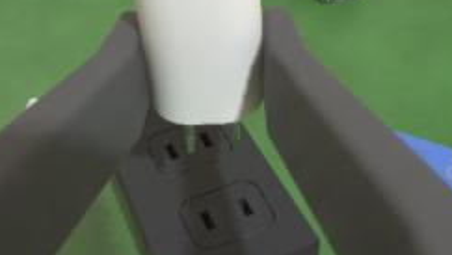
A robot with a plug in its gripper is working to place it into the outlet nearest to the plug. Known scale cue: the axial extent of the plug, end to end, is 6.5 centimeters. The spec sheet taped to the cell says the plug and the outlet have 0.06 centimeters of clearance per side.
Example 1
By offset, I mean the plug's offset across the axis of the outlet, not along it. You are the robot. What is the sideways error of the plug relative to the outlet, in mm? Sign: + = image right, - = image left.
-2 mm

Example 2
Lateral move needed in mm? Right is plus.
2 mm

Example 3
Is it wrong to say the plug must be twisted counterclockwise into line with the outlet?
No

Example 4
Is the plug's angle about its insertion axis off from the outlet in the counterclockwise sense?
No.
